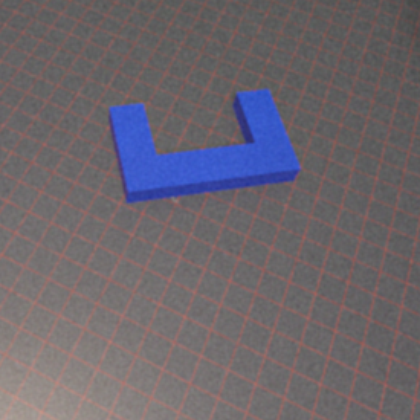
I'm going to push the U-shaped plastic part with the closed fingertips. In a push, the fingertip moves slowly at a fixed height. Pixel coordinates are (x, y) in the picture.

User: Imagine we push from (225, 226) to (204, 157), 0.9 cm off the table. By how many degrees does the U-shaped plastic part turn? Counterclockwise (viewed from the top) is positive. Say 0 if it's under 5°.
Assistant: 0
